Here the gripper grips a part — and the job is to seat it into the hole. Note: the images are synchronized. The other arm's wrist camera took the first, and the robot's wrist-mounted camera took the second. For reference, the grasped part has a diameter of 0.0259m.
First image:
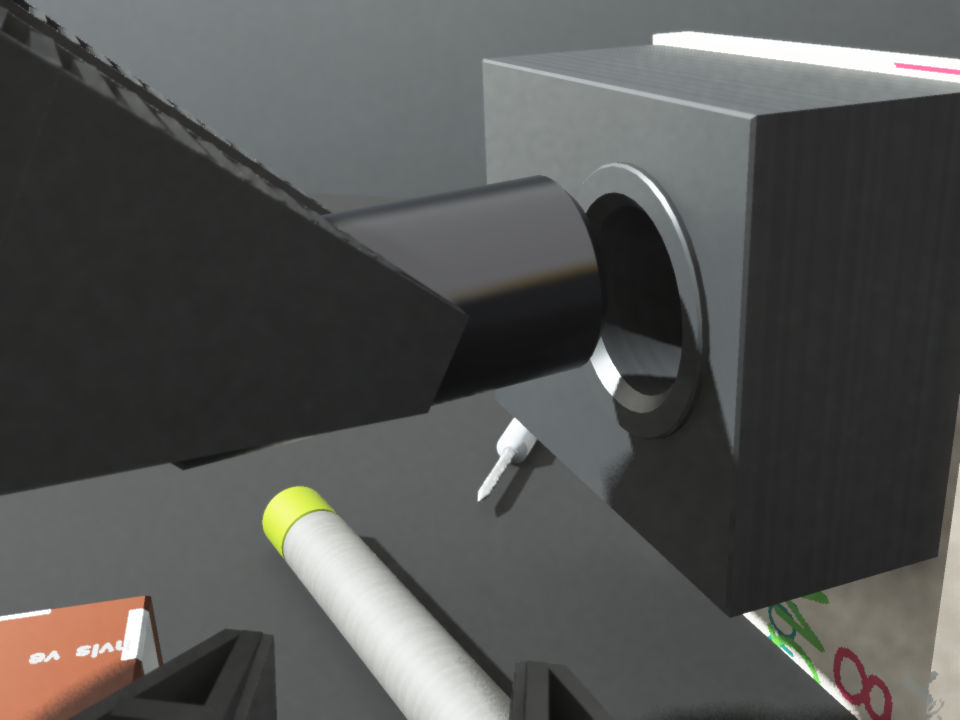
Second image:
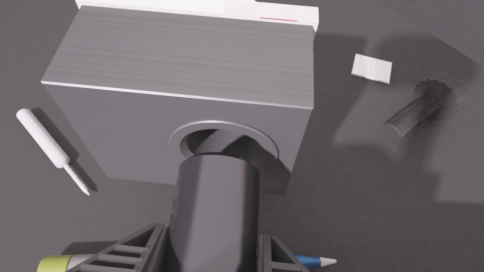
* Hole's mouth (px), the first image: (622, 303)
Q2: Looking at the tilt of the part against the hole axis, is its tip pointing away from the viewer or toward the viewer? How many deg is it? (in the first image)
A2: 1° away
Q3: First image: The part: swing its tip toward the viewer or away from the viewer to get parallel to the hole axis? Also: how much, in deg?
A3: 1° toward
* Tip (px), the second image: (220, 167)
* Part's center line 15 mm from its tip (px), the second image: (215, 213)
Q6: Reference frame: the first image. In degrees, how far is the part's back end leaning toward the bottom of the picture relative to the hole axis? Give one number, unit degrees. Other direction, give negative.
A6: 3
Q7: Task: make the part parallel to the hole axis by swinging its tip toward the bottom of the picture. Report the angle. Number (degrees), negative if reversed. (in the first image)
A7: 3
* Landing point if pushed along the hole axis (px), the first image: (624, 261)
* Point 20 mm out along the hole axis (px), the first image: (488, 327)
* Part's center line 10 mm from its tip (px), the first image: (497, 285)
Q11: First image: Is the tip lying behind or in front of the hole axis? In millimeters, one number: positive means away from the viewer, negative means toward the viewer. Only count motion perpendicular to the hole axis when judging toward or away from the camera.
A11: -2.4
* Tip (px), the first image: (566, 270)
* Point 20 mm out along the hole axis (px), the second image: (215, 207)
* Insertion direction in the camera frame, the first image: [0.93, -0.17, 0.33]
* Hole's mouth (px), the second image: (223, 153)
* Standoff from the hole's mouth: 8.8 mm
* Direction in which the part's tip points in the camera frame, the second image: [0.07, -0.87, 0.49]
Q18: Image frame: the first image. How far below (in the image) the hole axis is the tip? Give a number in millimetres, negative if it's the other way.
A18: -5.7
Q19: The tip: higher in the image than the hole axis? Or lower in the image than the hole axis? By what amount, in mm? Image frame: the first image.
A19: 5.7 mm higher
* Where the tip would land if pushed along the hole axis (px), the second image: (223, 144)
